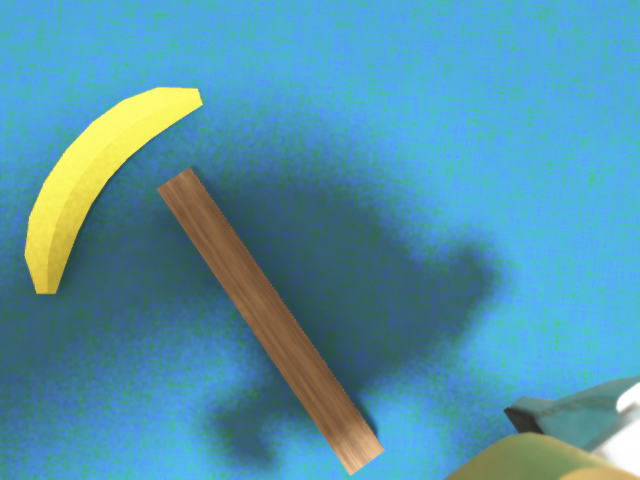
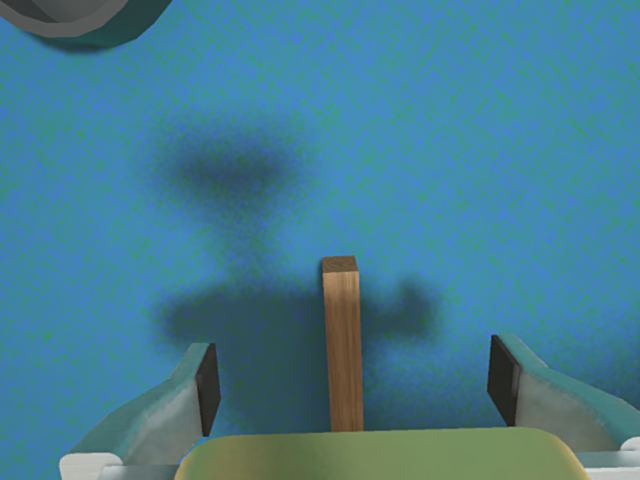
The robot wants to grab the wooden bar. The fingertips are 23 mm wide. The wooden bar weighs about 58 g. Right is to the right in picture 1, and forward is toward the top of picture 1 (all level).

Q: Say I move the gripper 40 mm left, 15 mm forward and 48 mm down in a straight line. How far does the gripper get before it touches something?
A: All the way
